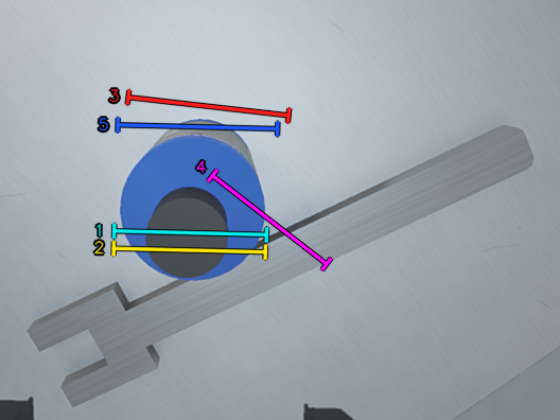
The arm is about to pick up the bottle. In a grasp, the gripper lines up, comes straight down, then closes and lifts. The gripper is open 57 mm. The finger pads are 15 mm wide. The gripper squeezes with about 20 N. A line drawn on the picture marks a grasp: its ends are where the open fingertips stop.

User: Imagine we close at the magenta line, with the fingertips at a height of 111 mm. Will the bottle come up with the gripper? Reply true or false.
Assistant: false
